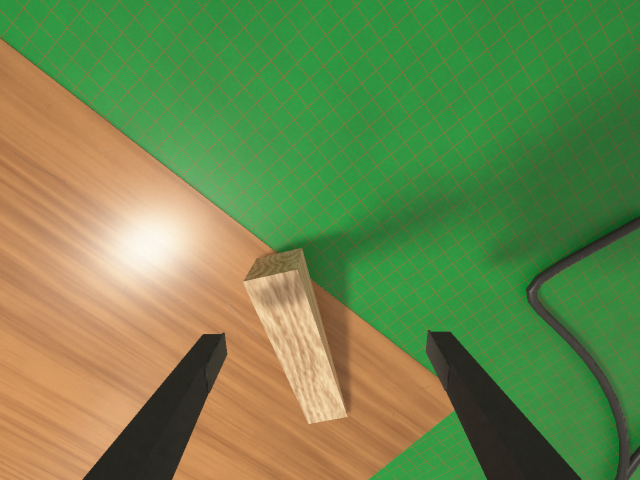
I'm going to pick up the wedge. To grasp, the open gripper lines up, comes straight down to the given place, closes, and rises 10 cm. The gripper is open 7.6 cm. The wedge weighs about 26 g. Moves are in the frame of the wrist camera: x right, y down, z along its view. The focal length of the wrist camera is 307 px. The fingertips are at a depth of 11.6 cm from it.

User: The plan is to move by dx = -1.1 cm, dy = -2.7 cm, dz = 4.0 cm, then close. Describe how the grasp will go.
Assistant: It's held firmly, and lifts cleanly.

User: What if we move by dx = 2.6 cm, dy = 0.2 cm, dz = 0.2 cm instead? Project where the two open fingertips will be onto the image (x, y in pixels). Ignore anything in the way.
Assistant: (296, 347) and (494, 345)
